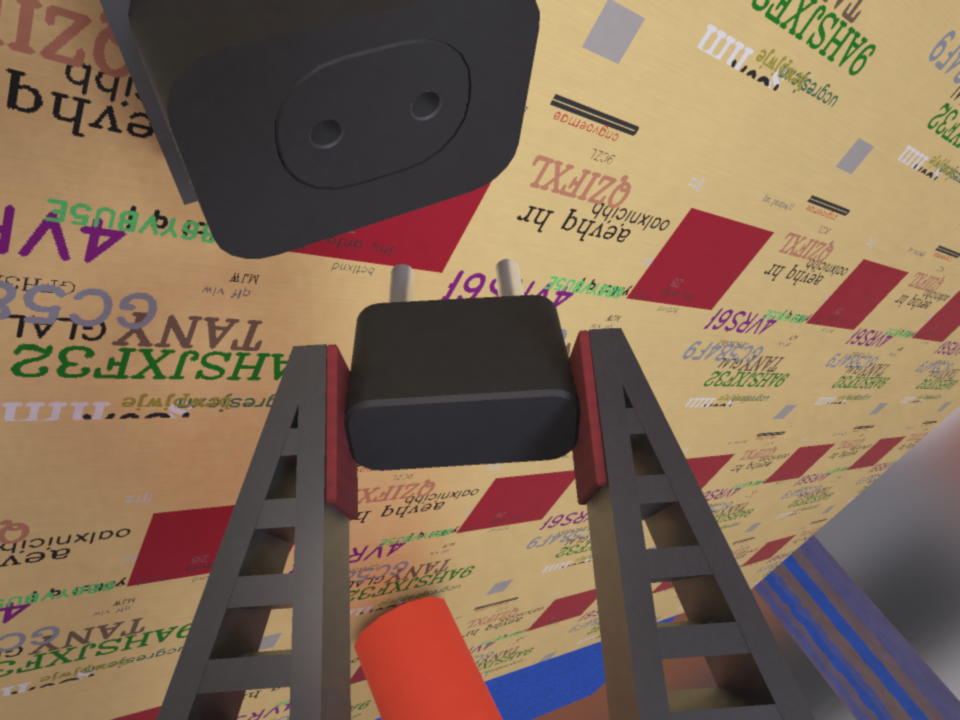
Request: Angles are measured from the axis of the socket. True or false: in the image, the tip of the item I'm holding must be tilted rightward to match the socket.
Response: False

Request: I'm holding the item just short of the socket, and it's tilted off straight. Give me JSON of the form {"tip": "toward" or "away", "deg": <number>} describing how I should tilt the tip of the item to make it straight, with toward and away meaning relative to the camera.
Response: {"tip": "toward", "deg": 31}

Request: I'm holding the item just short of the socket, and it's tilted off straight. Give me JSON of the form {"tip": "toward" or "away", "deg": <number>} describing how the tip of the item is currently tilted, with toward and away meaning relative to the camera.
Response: {"tip": "away", "deg": 31}

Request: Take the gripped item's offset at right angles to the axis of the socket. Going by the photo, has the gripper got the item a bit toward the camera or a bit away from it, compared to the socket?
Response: A bit away from the camera, 14.6 mm.

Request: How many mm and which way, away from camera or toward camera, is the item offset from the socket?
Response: 14.6 mm away from the camera.
